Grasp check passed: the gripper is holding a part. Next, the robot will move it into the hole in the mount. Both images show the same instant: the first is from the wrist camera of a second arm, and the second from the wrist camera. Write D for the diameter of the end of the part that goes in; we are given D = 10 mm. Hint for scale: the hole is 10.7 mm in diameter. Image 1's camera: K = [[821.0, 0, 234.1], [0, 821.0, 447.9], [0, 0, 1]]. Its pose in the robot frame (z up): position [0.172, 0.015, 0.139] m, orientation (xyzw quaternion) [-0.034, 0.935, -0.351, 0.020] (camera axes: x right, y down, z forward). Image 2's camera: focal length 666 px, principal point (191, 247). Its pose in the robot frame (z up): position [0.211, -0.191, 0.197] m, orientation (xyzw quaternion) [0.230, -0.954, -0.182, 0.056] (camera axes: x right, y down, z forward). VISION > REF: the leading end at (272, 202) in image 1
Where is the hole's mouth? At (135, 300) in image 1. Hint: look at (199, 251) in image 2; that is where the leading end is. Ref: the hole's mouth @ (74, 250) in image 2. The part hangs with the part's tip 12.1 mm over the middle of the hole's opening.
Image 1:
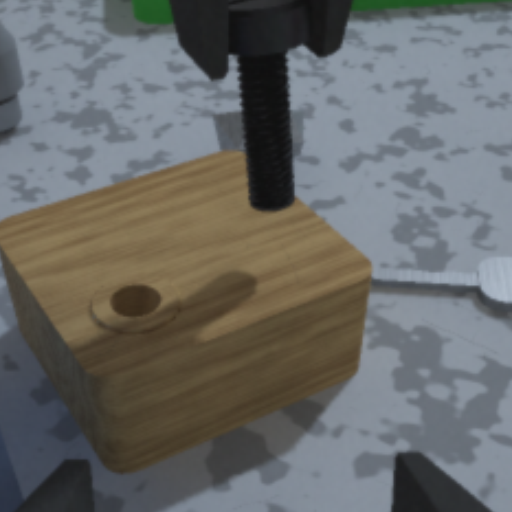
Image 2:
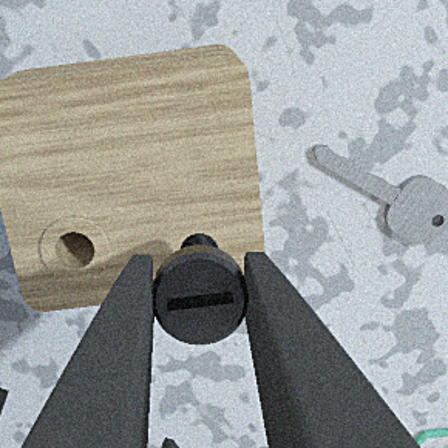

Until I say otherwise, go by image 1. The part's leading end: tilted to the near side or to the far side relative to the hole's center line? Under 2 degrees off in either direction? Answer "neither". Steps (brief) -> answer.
Leading end at (272, 202)
30 mm back along its center line: (261, 50)
If it were straight, that would be at (275, 57)
The difference has a component of 8.8 px to the far side
At about 2.39 px/mm, that's 8.8 / 2.39 = 3.7 mm
Its tail end leans asin(3.7 / 30) = 7° that way, so its leading end points to the near side
So: Near side
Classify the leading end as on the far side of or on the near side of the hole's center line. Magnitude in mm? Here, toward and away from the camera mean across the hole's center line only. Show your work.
Image 1: leading end at (272, 202), hole at (135, 300)
Image 2: leading end at (199, 251), hole at (74, 250)
Let g be the gap along the axis, d the offset away from image 1's camera, and s the offset to the right in image 1
s ≈ 29.6 mm
In image 1 it looks 17.0 mm out along the axis: 0.79 g + 0.61 d - 0.07 s = 17.0
In image 2 it looks -10.3 mm out along the axis: 0.4 g - 0.91 d - 0.04 s = -10.3
Solving: g = 12.2 mm, d = 15.4 mm
So: Far side, 15.4 mm
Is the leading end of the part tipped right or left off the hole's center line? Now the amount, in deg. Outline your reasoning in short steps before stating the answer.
Leading end at (272, 202)
30 mm back along its center line: (261, 50)
If it were straight, that would be at (275, 57)
The difference has a component of 12.4 px left
At about 5.41 px/mm, that's 12.4 / 5.41 = 2.3 mm
Its tail end leans asin(2.3 / 30) = 4° that way, so its leading end points right
So: Right, 4 degrees
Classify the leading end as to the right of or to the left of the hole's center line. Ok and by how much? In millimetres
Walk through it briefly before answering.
Leading end at (272, 202), hole at (135, 300)
Gap along the axis ≈ 12.1 mm
Pushed straight in, it lands at (271, 250)
Its miss has a component of 137.6 px right
Scale that way ≈ 4.66 px/mm
Offset = 137.6 / 4.66 = 29.5 mm
So: Right, 29.5 mm
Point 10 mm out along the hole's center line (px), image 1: (130, 260)
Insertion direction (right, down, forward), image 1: [0.01, 0.66, 0.75]
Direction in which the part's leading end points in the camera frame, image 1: [0.10, 0.74, 0.67]
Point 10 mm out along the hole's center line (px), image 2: (69, 265)
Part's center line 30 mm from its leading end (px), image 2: (199, 287)
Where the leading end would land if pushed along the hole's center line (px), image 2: (197, 234)
